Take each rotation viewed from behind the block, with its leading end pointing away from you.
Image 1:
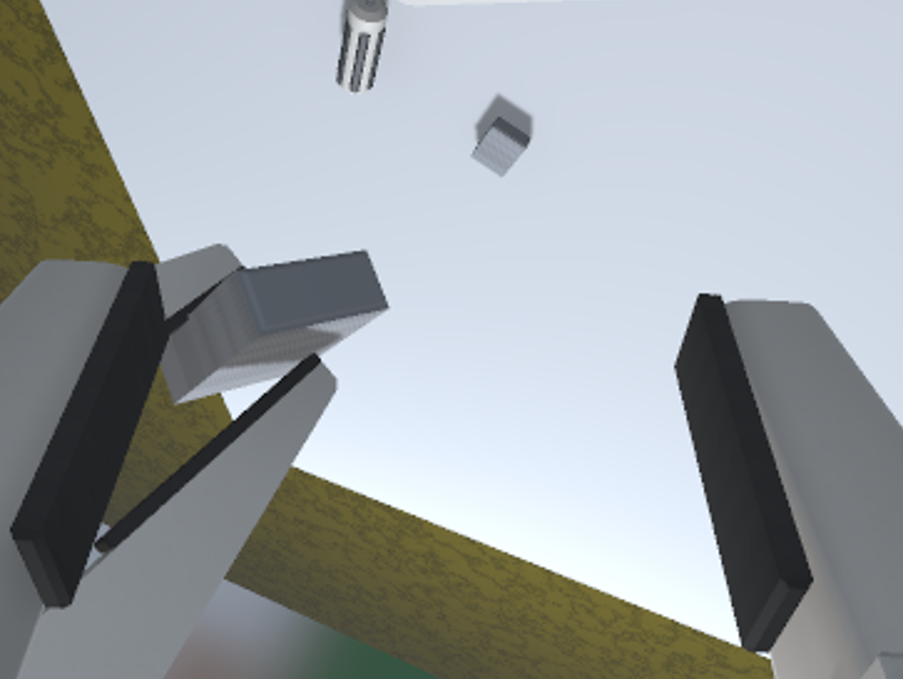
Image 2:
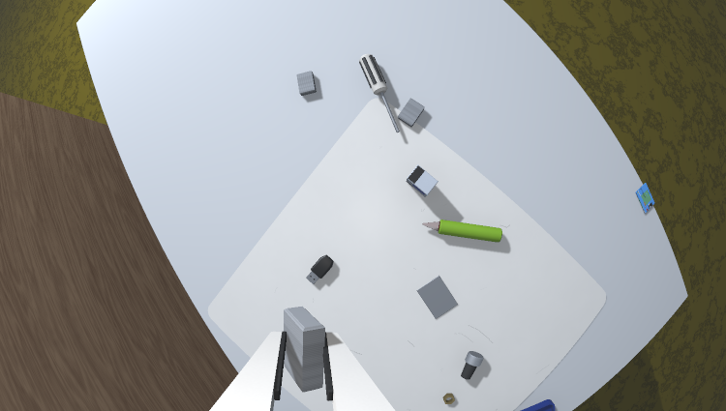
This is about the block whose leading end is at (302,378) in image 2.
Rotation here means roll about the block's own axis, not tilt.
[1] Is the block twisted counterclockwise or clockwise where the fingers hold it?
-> counterclockwise

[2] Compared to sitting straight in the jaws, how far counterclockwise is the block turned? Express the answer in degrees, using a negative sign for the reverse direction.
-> 23

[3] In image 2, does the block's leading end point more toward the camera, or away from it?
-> away
